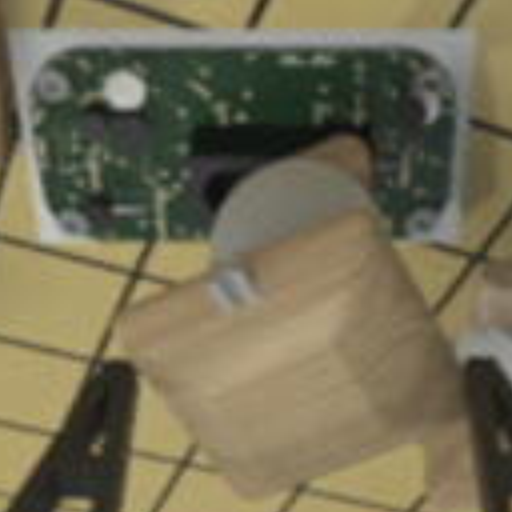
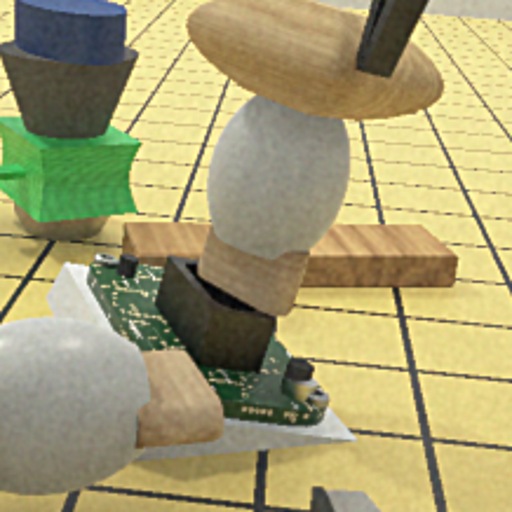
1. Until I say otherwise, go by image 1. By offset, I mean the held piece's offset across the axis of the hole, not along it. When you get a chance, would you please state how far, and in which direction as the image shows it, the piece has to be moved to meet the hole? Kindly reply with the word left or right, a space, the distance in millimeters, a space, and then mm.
left 3 mm

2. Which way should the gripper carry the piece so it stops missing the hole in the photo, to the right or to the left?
It should carry it to the left.

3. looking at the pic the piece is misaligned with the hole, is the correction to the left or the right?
to the left

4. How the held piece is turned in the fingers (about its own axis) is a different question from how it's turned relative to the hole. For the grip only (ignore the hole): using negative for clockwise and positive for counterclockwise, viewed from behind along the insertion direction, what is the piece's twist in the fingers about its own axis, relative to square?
27°

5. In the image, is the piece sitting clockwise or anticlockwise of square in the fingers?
anticlockwise

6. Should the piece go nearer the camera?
No

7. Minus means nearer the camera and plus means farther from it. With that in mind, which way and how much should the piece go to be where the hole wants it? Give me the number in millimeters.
+4 mm

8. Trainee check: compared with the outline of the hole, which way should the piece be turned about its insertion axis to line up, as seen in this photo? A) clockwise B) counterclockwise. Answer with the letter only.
A
